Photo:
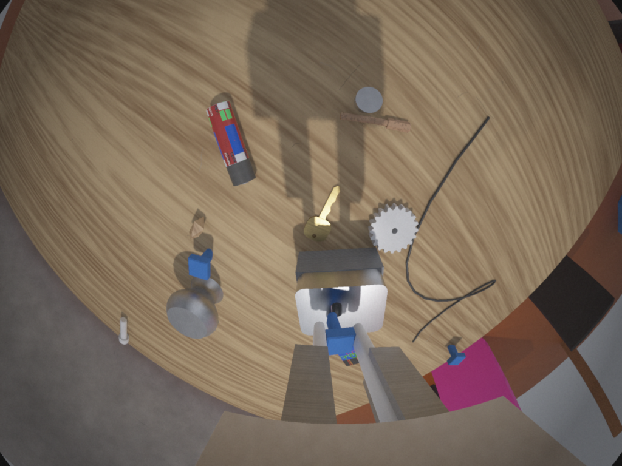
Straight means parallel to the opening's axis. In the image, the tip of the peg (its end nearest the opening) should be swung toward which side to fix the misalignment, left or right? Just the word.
right
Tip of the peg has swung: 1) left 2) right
1
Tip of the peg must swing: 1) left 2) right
2
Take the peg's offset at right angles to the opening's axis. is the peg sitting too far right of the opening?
no
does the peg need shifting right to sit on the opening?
yes
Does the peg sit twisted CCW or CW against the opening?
It sits twisted 8.5° CW.
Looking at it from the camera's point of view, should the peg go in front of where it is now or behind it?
front
